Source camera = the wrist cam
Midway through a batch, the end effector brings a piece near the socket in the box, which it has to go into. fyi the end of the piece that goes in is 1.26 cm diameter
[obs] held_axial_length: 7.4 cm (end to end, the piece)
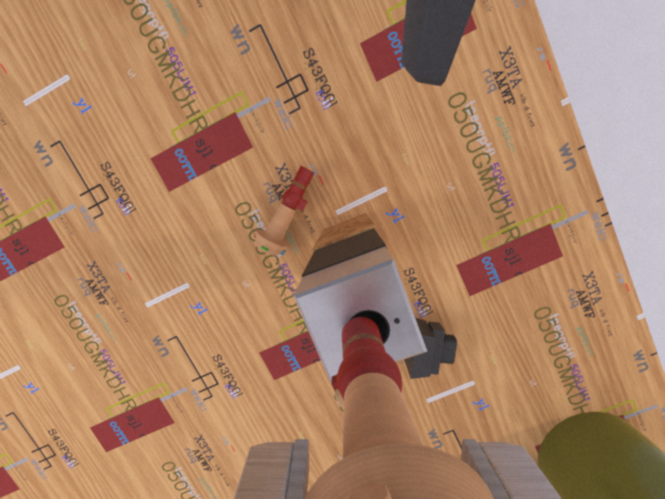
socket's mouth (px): (368, 330)
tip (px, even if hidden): (360, 334)
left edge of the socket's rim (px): (349, 332)
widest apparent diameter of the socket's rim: 39 px
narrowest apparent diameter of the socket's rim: 36 px
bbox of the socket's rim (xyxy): [348, 312, 387, 348]
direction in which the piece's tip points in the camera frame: [0.00, -0.19, 0.98]
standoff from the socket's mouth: 1.5 mm
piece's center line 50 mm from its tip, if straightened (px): (371, 453)
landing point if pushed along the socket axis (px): (360, 332)
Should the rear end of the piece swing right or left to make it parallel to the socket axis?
left
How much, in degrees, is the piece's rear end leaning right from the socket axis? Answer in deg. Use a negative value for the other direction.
+2.5
